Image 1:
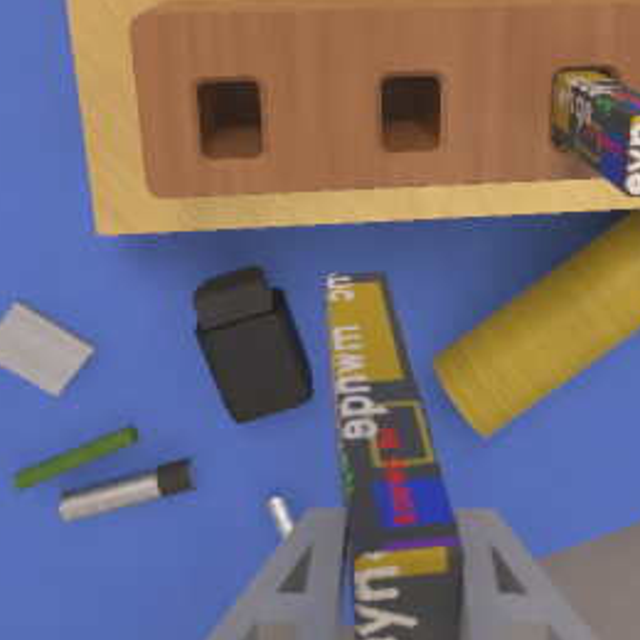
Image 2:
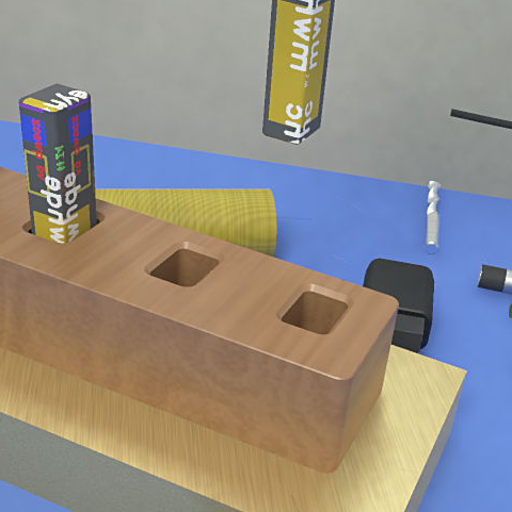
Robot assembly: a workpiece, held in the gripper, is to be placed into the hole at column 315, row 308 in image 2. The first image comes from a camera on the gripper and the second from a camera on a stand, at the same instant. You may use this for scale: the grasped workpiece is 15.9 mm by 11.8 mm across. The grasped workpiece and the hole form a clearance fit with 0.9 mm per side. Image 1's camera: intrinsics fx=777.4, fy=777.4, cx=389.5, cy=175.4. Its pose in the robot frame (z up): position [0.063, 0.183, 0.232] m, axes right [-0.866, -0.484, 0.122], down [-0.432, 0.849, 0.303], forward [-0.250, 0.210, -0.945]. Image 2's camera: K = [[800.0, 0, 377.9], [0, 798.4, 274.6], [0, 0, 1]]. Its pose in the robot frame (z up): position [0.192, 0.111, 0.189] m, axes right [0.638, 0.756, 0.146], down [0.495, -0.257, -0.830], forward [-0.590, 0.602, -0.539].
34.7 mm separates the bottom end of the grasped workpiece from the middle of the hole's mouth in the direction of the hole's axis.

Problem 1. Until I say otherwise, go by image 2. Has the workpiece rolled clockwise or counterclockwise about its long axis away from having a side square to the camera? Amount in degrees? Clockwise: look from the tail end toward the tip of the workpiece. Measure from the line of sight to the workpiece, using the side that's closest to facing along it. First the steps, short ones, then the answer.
Across its tip, its midline runs from (275, 127) to (308, 136)
Square to the camera, that would run from (273, 129) to (309, 133)
So it's rolled about 23° clockwise
So: Clockwise, 23°
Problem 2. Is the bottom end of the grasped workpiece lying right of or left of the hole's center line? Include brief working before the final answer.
Tip at (291, 131), hole at (315, 308)
Gap along the axis ≈ 34.7 mm
Pushed straight in, it lands at (281, 235)
Its miss has a component of 41.7 px left
Scale that way ≈ 3.45 px/mm
Offset = 41.7 / 3.45 = 12.1 mm
So: Left
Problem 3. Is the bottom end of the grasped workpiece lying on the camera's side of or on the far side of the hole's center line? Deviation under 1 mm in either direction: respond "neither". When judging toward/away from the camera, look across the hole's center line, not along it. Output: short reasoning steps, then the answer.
Image 2: tip at (291, 131), hole at (315, 308)
Image 1: tip at (357, 308), hole at (229, 122)
Let g be the gap along the axis, d the offset away from image 2's camera, and s the offset to the right in image 2
s ≈ -12.1 mm
In image 2 it looks 49.3 mm out along the axis: 0.81 g + 0.58 d + 0.02 s = 49.3
In image 1 it looks 33.5 mm across the axis (right is positive): 0.67 d - 0.75 s = 33.5
Solving: g = 35.1 mm, d = 36.5 mm
So: Far side
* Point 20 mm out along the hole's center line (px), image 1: (222, 146)
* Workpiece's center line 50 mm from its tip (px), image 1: (387, 482)
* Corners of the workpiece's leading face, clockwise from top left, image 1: (329, 276), (383, 272), (384, 339), (331, 343)
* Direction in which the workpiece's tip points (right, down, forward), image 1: [-0.12, -0.30, 0.95]
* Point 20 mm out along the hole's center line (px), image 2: (323, 246)
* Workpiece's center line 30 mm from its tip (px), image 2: (301, 27)
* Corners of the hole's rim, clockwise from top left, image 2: (306, 284), (351, 299), (325, 333), (278, 316)
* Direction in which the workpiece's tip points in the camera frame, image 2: [-0.15, 0.83, 0.54]
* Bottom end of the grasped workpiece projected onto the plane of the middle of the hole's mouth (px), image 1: (345, 240)
